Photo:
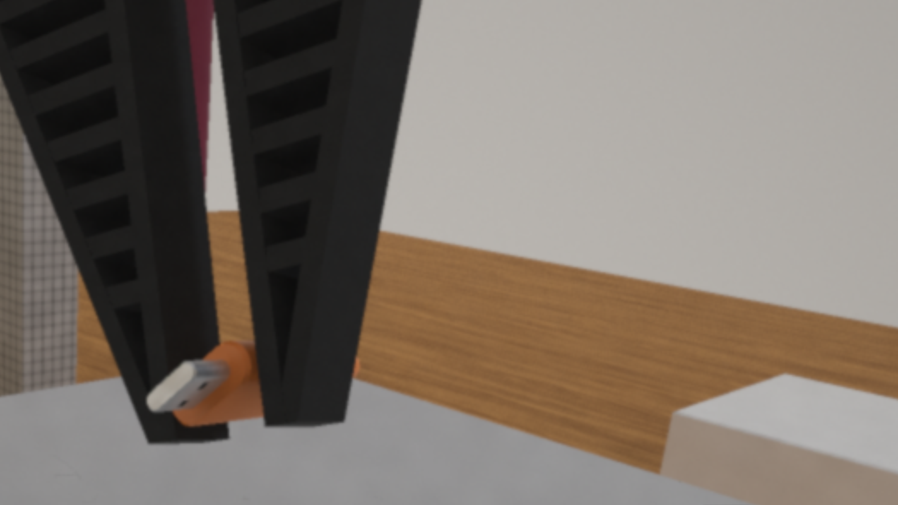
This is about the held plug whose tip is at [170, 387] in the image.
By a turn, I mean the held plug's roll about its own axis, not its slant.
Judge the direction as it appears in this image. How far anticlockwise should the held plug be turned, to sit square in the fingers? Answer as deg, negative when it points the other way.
-26
